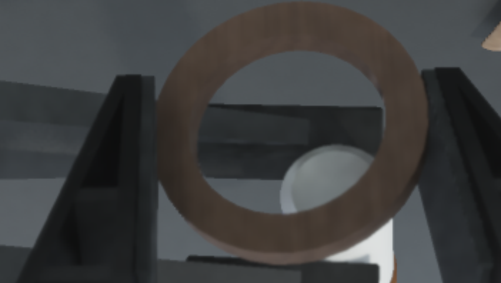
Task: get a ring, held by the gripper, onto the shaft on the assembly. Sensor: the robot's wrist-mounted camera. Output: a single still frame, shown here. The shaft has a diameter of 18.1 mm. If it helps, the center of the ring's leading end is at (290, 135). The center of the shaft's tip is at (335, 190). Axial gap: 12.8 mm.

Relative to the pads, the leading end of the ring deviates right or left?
Right
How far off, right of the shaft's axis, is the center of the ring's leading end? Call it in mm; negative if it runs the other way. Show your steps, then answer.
Leading end at (290, 135), shaft at (335, 190)
Gap along the axis ≈ 12.8 mm
Pushed straight on, it lands at (297, 169)
Its miss has a component of 33.2 px left
Scale that way ≈ 6.21 px/mm
Offset = 33.2 / 6.21 = 5.3 mm
Answer: -5.3
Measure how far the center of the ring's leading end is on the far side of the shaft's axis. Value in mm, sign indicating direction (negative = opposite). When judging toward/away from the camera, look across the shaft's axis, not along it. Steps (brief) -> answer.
Leading end at (290, 135), shaft at (335, 190)
Gap along the axis ≈ 12.8 mm
Pushed straight on, it lands at (297, 169)
Its miss has a component of 26.7 px farther from the camera
Scale that way ≈ 5.66 px/mm
Offset = 26.7 / 5.66 = 4.7 mm
Answer: 4.7
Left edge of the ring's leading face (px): (160, 162)
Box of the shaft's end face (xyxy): [291, 151, 379, 231]
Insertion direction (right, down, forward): [0.18, 0.43, 0.89]
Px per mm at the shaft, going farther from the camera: 5.7
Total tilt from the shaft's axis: 5 degrees
